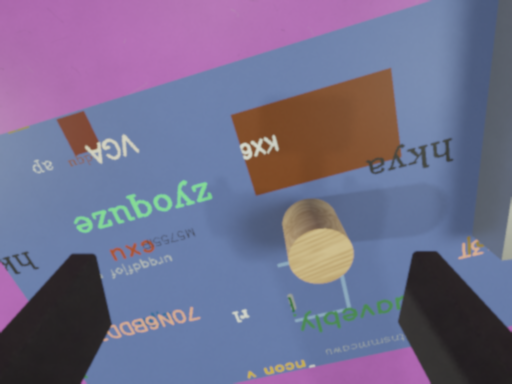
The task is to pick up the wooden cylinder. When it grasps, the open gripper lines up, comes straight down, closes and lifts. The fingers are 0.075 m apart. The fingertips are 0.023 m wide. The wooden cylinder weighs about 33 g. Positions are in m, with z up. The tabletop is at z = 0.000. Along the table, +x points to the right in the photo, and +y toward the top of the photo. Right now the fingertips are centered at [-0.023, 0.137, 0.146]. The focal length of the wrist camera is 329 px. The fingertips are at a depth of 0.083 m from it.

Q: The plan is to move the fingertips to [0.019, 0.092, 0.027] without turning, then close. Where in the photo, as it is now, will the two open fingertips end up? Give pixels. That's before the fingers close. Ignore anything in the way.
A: [260, 221] and [377, 220]

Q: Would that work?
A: Yes
